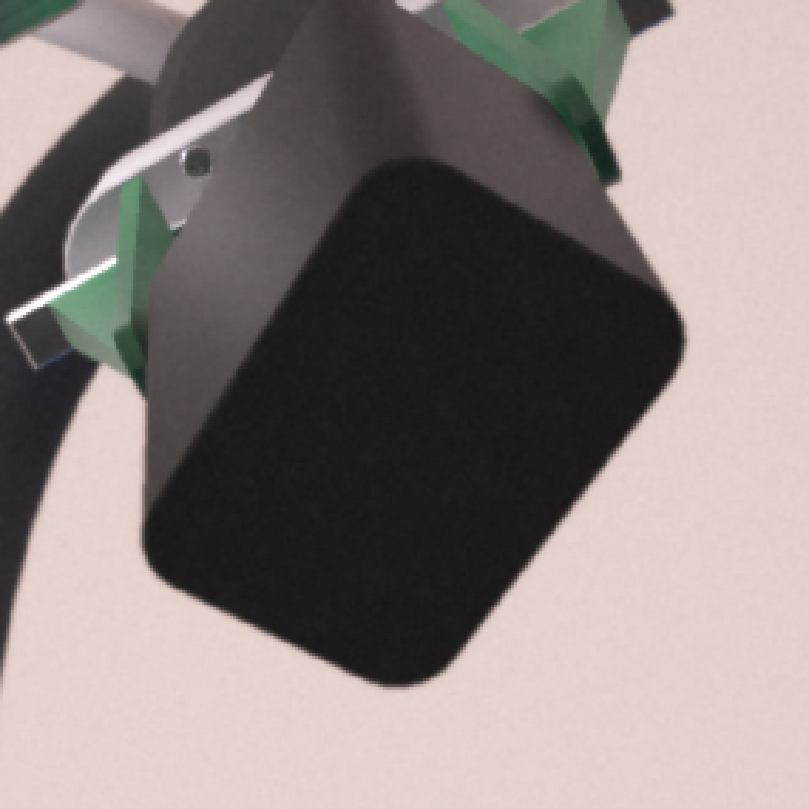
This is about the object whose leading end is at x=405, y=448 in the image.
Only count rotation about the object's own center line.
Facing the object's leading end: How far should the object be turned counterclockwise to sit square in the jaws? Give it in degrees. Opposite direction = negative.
-31

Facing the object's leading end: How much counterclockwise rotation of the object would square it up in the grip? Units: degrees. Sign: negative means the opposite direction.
-31

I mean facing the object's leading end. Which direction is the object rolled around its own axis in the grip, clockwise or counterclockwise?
Counterclockwise

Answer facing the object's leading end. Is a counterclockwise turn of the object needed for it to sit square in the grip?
No
